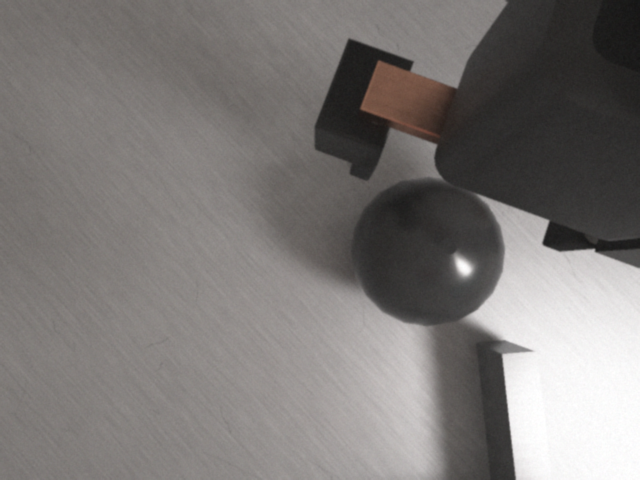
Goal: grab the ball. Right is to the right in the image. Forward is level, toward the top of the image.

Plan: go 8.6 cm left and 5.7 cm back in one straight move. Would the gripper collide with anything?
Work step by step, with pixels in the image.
Path of the gripper's tip: (462, 190) to (268, 320)
Height above the table: 5.0 cm to 5.0 cm
After 2.2 cm, a finger hits the ball at (501, 270).
Answer: Yes.
